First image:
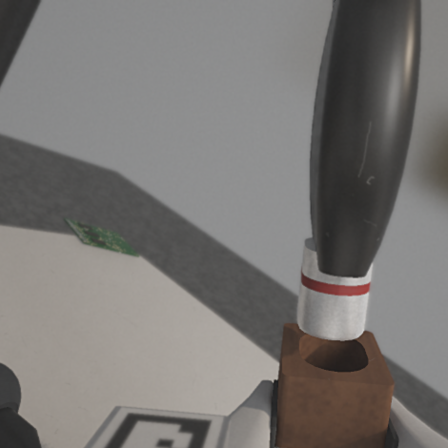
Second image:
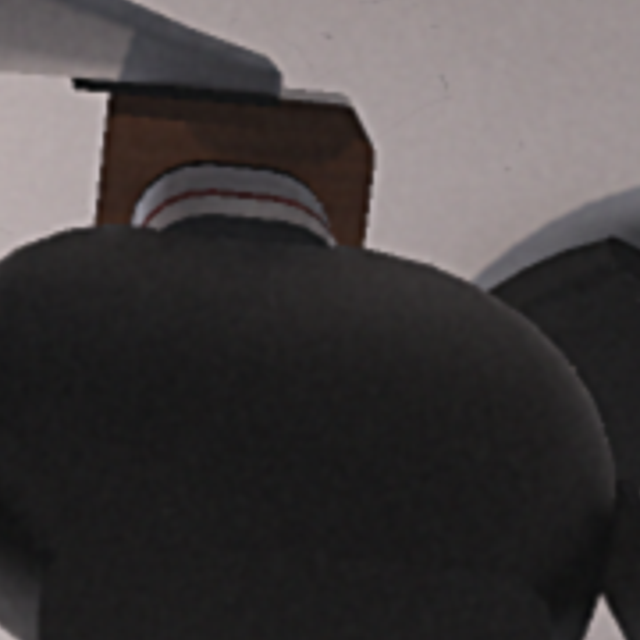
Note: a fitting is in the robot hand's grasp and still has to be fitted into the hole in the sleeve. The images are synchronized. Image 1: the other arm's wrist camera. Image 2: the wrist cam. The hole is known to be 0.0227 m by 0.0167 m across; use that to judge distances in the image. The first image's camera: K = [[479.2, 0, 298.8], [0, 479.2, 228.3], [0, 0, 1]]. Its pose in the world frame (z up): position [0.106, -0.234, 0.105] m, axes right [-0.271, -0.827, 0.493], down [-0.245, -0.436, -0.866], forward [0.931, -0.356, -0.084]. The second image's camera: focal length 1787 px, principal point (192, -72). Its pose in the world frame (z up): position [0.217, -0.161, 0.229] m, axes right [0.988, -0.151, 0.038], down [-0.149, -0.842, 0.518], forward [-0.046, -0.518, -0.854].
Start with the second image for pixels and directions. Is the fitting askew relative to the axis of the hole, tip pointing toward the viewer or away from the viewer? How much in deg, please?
0 deg
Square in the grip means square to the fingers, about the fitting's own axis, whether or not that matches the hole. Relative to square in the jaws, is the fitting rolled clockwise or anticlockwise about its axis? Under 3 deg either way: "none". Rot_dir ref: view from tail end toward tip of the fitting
none
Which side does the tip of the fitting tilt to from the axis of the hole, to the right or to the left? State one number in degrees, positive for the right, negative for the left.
0
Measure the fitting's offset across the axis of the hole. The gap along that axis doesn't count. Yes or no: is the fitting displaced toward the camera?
Yes
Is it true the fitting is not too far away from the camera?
Yes
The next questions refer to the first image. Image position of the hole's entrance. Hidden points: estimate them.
(333, 350)
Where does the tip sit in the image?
(329, 323)
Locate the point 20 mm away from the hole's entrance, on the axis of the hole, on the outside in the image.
(343, 272)
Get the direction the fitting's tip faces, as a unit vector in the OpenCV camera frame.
[-0.10, 0.98, 0.17]
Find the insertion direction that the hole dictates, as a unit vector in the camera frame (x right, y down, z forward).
[-0.11, 0.98, 0.17]
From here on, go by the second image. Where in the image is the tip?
(230, 236)
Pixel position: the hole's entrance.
(229, 234)
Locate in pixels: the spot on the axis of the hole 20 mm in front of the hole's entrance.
(238, 293)
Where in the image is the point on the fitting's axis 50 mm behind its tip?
(260, 418)
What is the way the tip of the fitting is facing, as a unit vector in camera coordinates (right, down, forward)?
[-0.03, -0.13, 0.99]
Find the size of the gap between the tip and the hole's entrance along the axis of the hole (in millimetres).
7.1 mm
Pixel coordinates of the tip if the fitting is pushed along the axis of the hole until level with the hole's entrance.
(227, 217)
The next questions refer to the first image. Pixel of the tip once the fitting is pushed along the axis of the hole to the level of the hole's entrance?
(325, 350)
